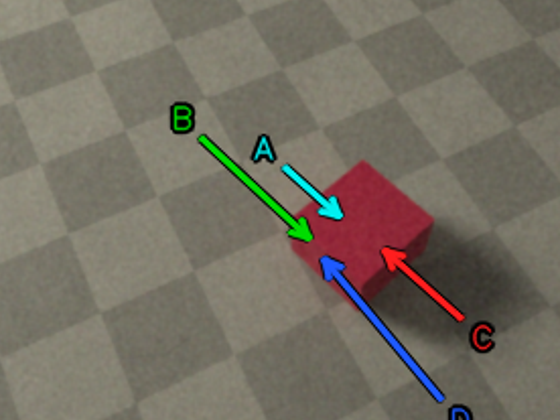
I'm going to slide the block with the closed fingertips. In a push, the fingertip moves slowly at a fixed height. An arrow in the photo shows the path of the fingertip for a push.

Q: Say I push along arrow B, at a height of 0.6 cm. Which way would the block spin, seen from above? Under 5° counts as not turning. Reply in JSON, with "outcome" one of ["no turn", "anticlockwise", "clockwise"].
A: {"outcome": "anticlockwise"}
